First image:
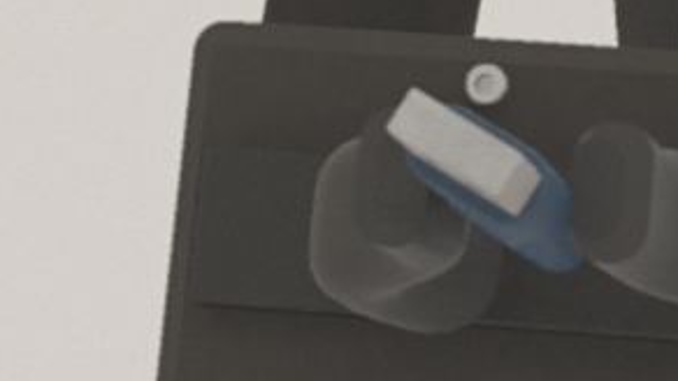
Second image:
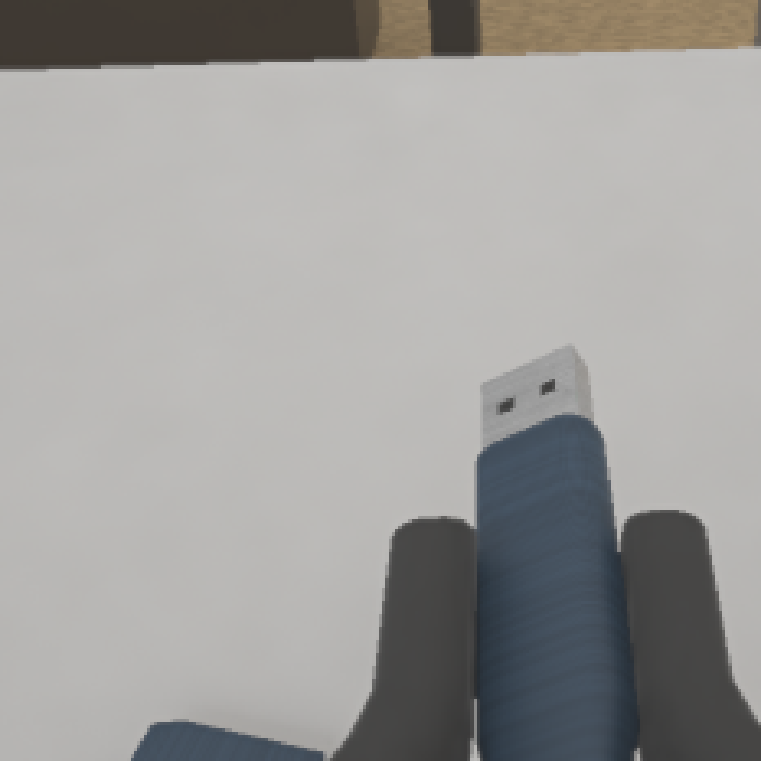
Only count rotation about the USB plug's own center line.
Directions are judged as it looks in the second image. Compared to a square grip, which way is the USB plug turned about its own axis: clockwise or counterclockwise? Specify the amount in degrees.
Counterclockwise, 27°
